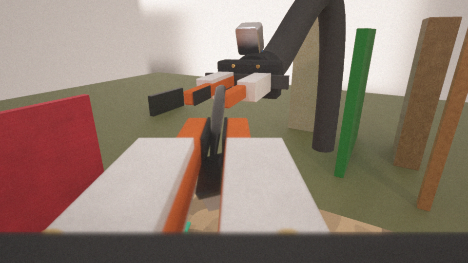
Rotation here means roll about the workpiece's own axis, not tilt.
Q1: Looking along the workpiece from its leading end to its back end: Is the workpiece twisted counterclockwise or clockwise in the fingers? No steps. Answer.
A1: clockwise
